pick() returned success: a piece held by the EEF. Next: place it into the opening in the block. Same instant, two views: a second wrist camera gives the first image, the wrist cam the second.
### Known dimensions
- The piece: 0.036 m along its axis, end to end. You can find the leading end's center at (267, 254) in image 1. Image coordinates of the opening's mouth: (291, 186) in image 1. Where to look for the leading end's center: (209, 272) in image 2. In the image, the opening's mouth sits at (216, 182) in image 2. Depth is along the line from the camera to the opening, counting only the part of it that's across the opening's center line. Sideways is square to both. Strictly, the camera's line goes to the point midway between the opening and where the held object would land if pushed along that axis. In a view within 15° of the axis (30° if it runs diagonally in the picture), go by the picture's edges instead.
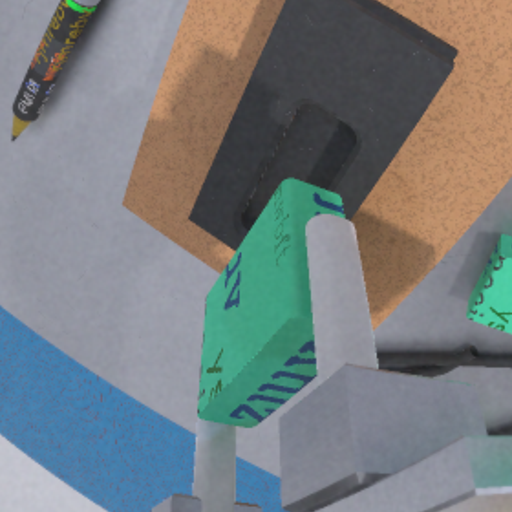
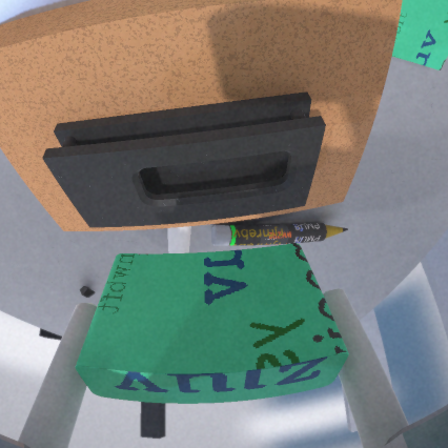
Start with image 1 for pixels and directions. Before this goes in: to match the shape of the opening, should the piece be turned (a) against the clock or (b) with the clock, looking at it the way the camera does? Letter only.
a
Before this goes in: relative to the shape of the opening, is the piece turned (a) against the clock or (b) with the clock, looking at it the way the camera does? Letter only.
b
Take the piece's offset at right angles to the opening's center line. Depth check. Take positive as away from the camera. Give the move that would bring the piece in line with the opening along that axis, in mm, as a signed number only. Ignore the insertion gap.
+5.3
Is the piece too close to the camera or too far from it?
Too close
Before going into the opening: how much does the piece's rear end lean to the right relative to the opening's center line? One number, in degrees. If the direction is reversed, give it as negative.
+26
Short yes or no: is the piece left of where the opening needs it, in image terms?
No
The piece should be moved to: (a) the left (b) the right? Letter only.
a
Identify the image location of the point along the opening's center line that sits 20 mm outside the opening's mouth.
(265, 219)
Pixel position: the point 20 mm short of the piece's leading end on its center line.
(268, 320)
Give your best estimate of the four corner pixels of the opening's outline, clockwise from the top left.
(300, 99), (360, 136), (282, 258), (234, 226)
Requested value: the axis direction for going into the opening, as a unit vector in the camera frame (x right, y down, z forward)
[0.39, -0.41, 0.83]
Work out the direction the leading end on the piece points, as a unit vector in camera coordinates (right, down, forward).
[-0.02, -0.60, 0.80]
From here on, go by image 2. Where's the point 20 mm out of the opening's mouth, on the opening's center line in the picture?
(222, 230)
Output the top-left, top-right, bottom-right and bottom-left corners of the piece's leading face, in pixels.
(113, 252), (301, 241), (295, 281), (123, 290)
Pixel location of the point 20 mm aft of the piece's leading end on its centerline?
(211, 328)
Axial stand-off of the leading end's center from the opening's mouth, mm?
36.5 mm
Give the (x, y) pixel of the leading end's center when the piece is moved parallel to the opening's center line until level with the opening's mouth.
(201, 173)
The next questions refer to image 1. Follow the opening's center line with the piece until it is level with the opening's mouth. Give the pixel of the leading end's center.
(314, 186)
